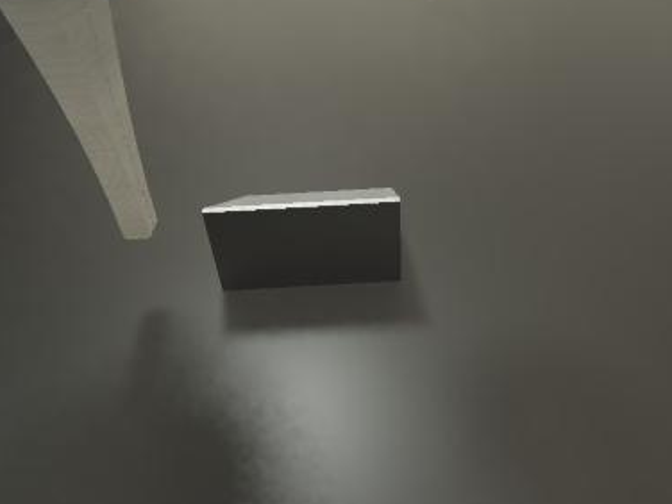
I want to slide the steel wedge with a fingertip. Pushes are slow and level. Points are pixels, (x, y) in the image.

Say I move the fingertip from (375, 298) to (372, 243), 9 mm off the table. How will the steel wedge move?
It slides, and turns counterclockwise by about 15° (seen from above).
